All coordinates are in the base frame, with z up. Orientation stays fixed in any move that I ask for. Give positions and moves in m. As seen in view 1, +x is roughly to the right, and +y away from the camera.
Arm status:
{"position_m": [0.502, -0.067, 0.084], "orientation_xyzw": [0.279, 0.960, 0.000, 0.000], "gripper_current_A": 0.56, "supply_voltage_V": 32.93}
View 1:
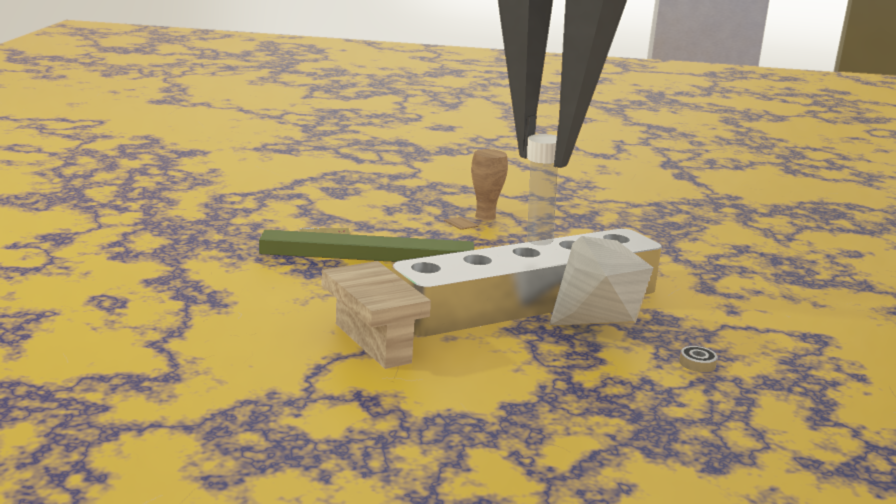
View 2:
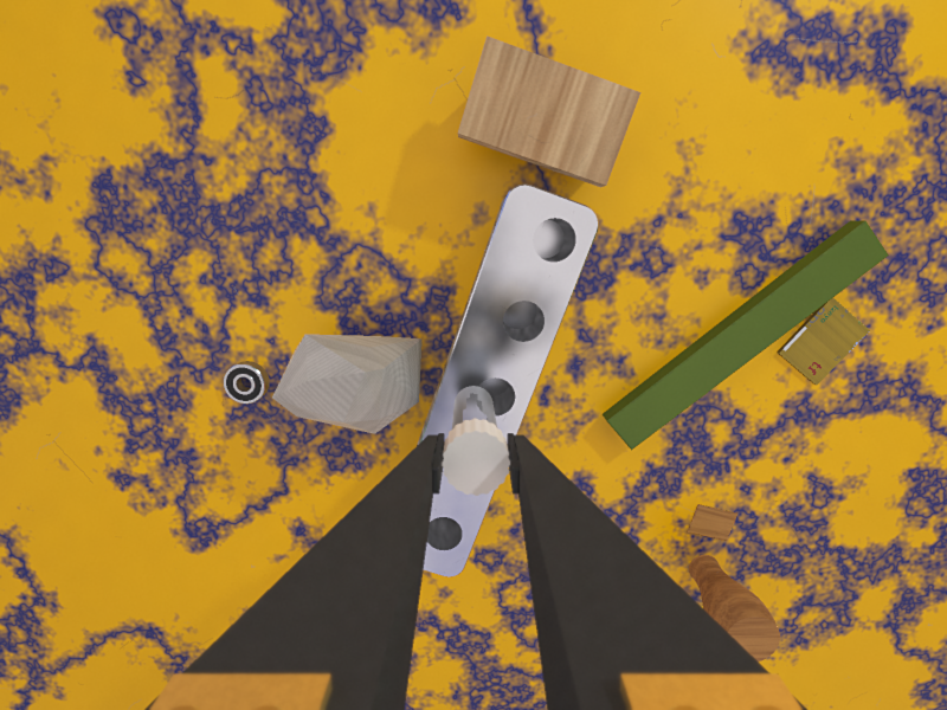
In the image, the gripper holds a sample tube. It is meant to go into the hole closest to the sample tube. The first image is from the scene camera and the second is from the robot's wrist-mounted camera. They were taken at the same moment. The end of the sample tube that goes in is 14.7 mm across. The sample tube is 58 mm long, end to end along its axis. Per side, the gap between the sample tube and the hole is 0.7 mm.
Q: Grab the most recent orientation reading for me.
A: [0.279, 0.960, 0.000, 0.000]
